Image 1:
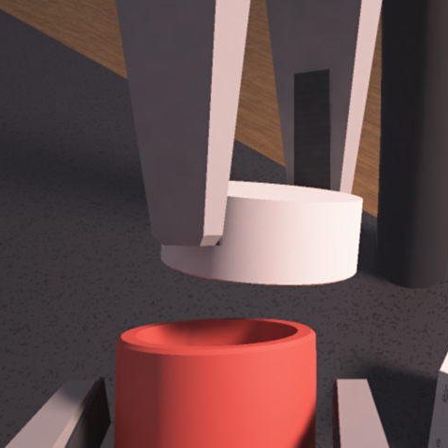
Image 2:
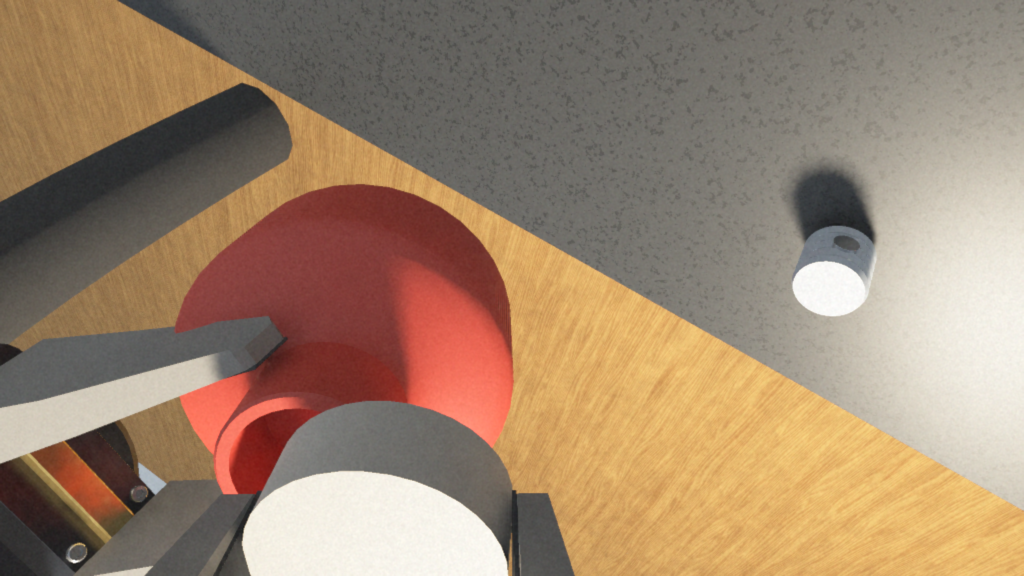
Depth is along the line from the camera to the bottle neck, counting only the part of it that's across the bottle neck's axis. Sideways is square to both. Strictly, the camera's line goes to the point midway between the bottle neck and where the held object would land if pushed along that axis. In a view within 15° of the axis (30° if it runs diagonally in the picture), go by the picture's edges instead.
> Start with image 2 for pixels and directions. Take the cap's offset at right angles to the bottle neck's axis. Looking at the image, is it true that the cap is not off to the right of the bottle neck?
No
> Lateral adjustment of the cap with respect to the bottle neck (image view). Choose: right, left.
Left
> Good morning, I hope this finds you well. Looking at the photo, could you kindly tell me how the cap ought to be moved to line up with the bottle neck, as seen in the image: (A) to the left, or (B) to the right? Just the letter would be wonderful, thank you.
A
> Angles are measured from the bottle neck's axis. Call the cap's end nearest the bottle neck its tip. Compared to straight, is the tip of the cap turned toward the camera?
Yes
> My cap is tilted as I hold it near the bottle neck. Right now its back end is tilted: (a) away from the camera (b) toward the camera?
a
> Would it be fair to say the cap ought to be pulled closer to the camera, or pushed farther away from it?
pushed
